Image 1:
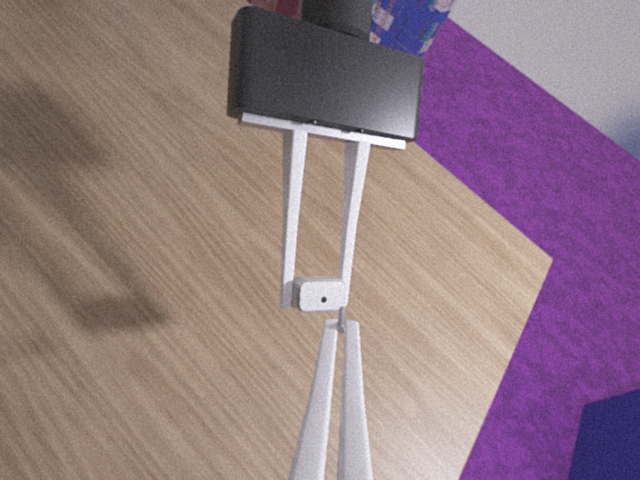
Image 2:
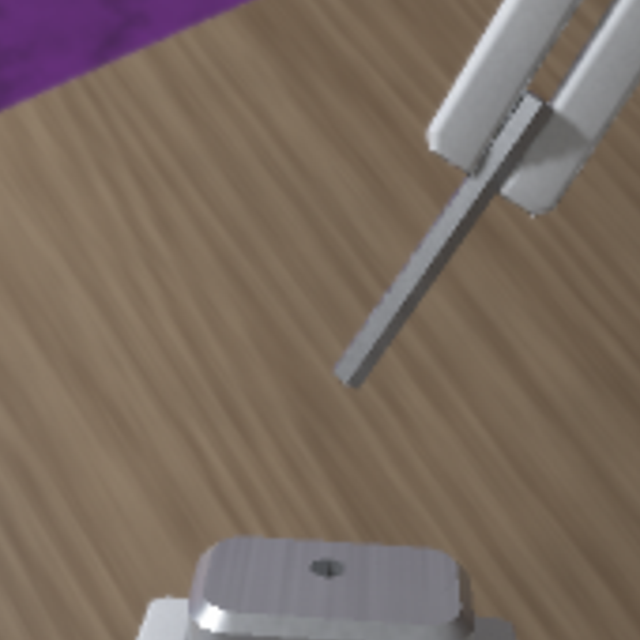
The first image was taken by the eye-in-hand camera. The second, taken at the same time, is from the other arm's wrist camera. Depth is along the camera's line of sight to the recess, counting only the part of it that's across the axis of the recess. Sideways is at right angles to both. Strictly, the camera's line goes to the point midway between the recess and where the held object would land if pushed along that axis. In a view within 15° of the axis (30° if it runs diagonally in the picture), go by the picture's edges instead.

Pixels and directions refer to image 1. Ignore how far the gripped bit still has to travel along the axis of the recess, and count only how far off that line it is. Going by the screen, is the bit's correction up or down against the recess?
The correction is up on the screen.

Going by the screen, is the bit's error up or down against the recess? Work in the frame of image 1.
The error is down on the screen.

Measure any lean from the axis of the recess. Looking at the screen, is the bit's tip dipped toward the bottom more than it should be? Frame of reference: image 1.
No

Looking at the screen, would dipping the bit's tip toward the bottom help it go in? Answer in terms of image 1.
Yes

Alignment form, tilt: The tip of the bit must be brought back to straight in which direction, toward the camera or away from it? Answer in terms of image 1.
The tip must be brought back 27° toward the camera.
